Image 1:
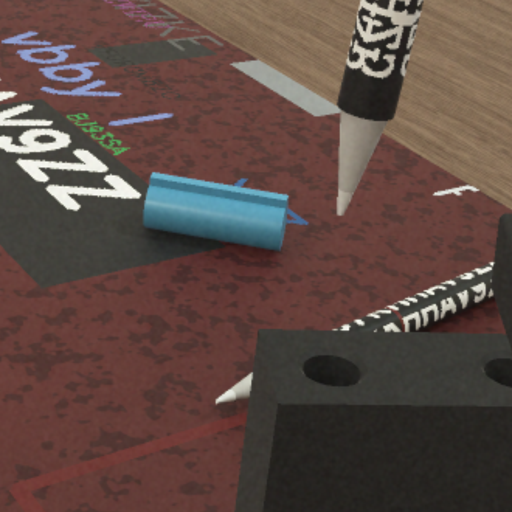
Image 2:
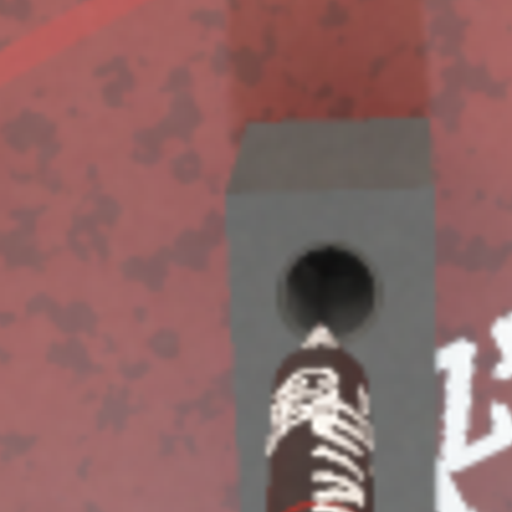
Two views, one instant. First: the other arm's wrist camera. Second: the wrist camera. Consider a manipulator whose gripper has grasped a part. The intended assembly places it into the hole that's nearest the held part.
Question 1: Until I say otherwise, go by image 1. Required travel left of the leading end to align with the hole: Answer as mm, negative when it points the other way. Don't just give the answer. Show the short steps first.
Leading end at (340, 214), hole at (332, 366)
Gap along the axis ≈ 30.9 mm
Pushed straight in, it lands at (316, 366)
Its miss has a component of 16.0 px left
Scale that way ≈ 5.53 px/mm
Offset = 16.0 / 5.53 = 2.9 mm
Answer: -2.9

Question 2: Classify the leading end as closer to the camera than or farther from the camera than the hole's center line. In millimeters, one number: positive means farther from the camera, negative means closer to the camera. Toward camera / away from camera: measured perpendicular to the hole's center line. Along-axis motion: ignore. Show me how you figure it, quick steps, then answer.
Image 1: leading end at (340, 214), hole at (332, 366)
Image 2: leading end at (321, 330), hole at (329, 294)
Let g be the gap along the axis, d the offset away from image 1's camera, and s the offset to the right in image 1
s ≈ -2.9 mm
In image 1 it looks 25.6 mm out along the axis: 0.84 g + 0.54 d = 25.6
In image 2 it looks -0.5 mm across the axis (right is positive): 0.99 d - 0.12 s = -0.5
Solving: g = 31.0 mm, d = -0.9 mm
Answer: -0.9

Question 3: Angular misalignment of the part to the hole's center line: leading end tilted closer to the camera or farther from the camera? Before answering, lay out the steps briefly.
If it were straight, the part would be seen about 64° from end-on
It's seen about 67° from end-on
Its back end leans 67 - 64 = 3° farther from the camera, so its leading end points closer to the camera
Answer: Closer

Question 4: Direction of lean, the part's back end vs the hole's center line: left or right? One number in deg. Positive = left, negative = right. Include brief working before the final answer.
Leading end at (340, 214)
30 mm back along its center line: (380, 47)
If it were straight, that would be at (366, 47)
The difference has a component of 14.1 px right
At about 6.28 px/mm, that's 14.1 / 6.28 = 2.2 mm
Its back end leans asin(2.2 / 30) = 4° that way, so its leading end points left
Answer: -4

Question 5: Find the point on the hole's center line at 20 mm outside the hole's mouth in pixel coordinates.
(348, 270)

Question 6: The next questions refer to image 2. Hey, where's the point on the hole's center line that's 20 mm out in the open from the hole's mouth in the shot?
(325, 334)

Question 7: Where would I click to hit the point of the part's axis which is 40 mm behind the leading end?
(320, 465)

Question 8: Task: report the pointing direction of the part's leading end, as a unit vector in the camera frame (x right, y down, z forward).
[0.00, -0.51, 0.86]

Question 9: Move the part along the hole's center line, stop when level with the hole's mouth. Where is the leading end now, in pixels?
(328, 268)

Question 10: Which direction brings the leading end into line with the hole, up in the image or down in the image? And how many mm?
Down, 3.0 mm

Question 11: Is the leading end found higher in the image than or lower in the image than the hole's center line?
Higher
